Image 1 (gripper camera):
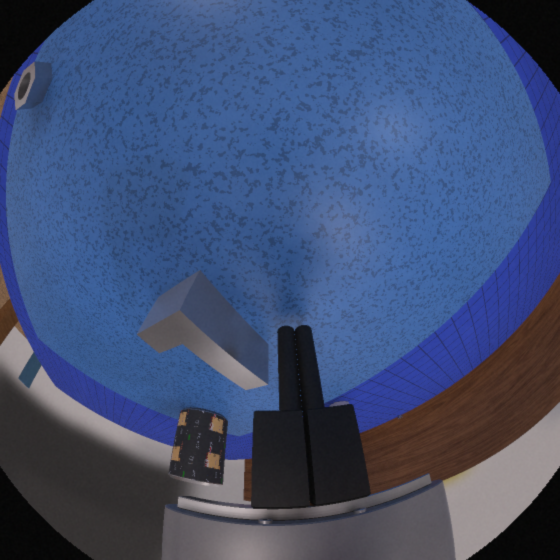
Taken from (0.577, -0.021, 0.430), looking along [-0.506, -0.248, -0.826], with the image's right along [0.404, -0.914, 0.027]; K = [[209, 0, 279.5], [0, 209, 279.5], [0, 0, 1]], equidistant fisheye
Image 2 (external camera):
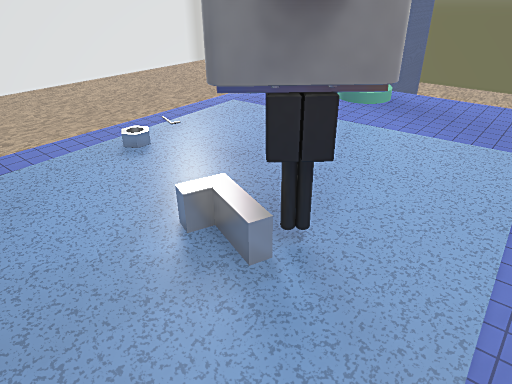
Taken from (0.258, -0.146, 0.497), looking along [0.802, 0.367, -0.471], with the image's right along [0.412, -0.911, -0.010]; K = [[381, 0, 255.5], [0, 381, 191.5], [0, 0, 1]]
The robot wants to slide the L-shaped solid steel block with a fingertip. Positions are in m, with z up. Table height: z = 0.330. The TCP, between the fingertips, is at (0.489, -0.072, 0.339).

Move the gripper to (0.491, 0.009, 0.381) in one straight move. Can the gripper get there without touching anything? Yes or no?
No
